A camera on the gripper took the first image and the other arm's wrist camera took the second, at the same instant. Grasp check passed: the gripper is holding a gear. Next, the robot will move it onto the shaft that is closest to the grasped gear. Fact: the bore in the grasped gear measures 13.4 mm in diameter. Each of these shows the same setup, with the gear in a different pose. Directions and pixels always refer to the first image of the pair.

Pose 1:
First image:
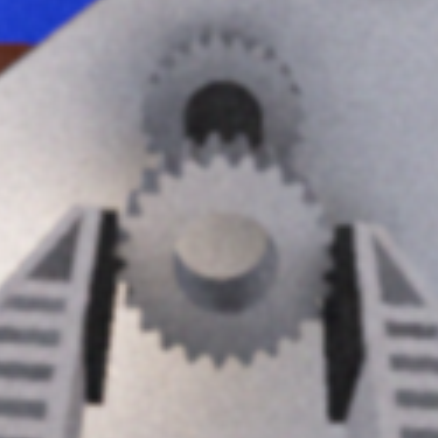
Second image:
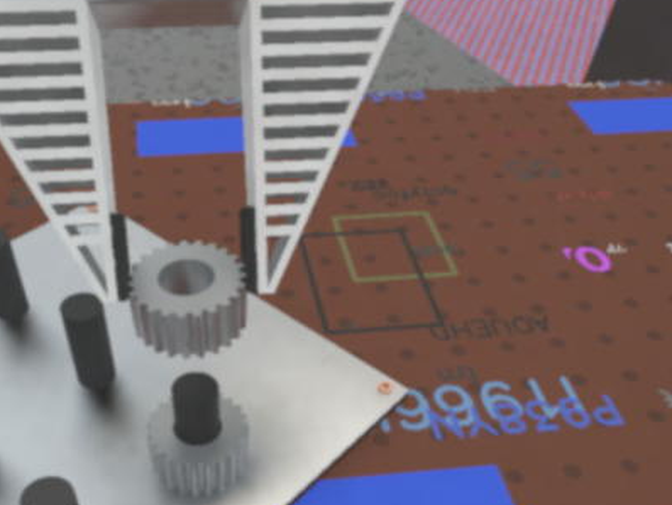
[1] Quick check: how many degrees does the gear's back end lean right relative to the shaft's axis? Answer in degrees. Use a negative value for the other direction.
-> 2
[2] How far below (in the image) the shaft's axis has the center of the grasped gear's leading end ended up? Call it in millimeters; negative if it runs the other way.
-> 9.8
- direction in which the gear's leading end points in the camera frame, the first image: [-0.01, -0.11, 0.99]

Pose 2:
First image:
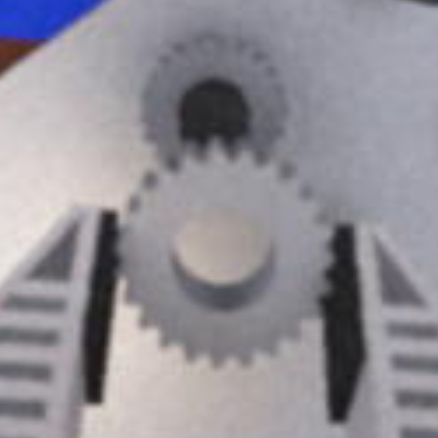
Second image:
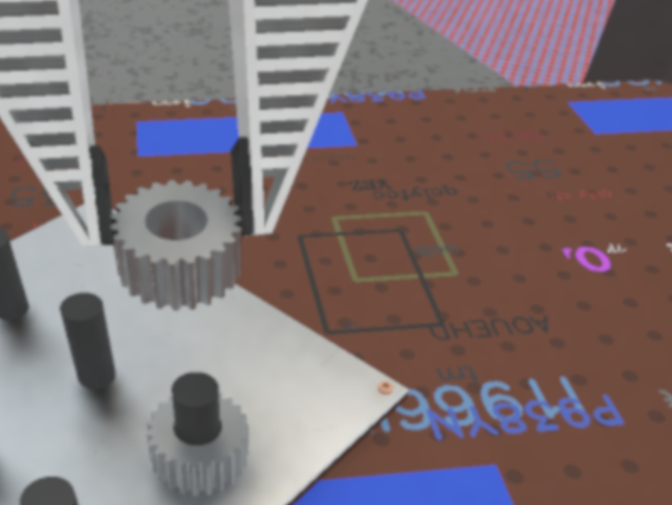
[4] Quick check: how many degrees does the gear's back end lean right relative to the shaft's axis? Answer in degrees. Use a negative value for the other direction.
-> 0
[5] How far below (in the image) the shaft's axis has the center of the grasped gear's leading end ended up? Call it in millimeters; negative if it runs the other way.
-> 9.3
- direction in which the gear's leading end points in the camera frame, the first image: [0.02, -0.03, 1.00]

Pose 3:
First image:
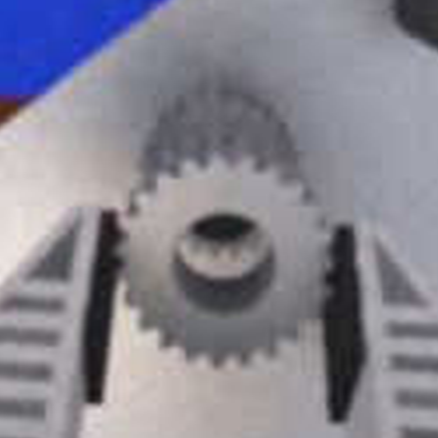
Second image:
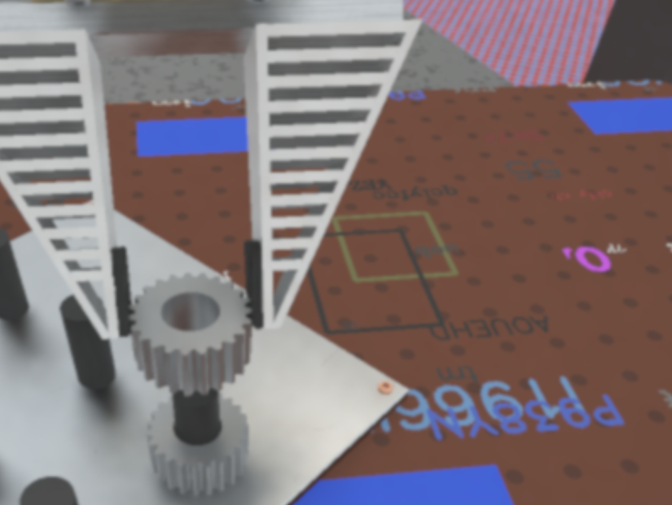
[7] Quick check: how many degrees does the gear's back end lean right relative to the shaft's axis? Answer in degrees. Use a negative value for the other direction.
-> 0
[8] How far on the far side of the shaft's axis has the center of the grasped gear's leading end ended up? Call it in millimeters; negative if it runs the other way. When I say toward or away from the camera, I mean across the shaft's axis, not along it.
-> 0.0
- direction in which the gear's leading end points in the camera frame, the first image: [0.02, -0.12, 0.99]

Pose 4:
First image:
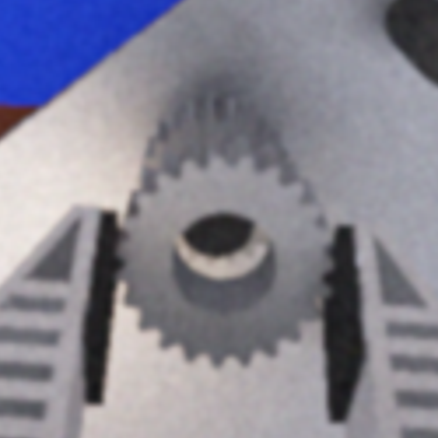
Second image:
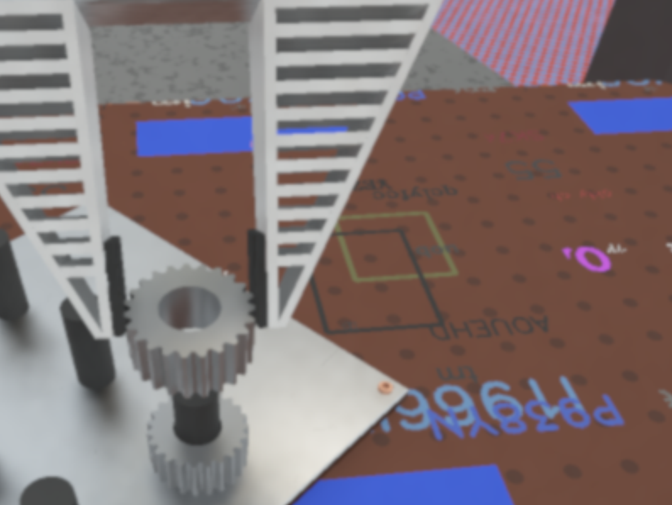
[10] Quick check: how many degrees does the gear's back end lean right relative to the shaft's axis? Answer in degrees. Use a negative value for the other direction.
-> 0
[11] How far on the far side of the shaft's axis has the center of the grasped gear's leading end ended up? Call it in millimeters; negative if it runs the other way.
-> -6.4
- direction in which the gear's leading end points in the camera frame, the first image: [0.02, -0.12, 0.99]
